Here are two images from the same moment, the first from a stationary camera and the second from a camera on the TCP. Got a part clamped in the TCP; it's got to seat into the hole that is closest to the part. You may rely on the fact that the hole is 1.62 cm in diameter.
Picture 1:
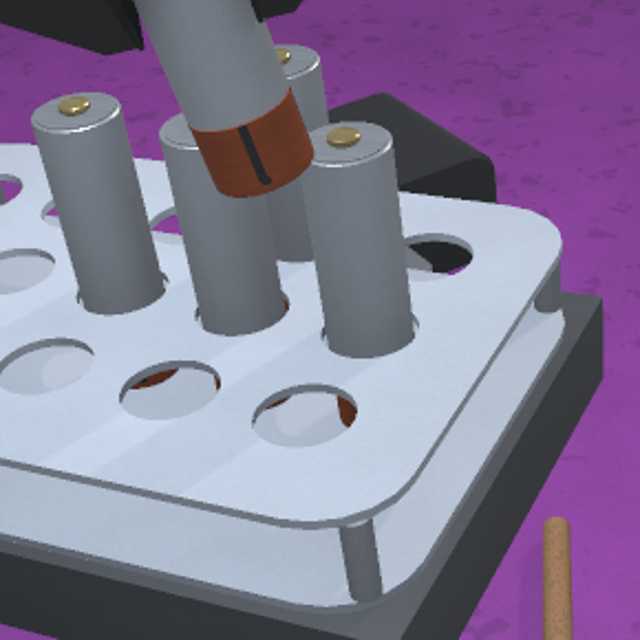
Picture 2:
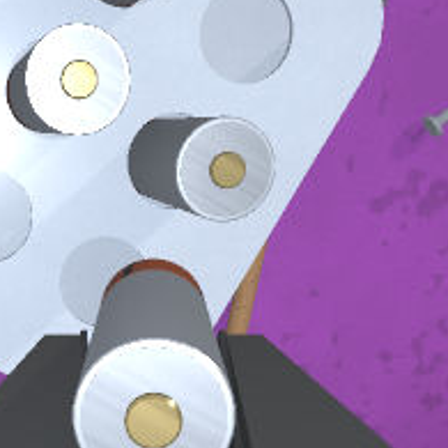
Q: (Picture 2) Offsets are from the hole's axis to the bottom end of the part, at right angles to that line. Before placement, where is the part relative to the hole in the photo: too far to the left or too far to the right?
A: It's too far to the right.

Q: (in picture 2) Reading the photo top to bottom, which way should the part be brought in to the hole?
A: Toward the bottom

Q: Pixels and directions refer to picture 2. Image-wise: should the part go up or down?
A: Down

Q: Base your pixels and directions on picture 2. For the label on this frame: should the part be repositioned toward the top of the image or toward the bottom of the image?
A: Bottom

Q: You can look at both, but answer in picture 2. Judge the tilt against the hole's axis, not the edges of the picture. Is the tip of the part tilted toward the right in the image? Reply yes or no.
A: yes

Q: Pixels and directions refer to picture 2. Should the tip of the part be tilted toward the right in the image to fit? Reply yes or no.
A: no
